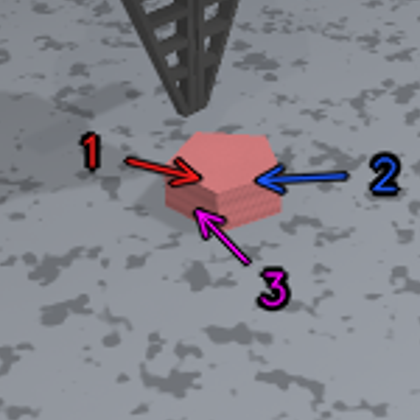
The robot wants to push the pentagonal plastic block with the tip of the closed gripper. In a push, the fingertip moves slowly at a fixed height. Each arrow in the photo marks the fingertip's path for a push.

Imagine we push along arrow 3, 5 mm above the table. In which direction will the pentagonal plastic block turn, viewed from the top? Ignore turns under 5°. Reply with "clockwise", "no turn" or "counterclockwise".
clockwise
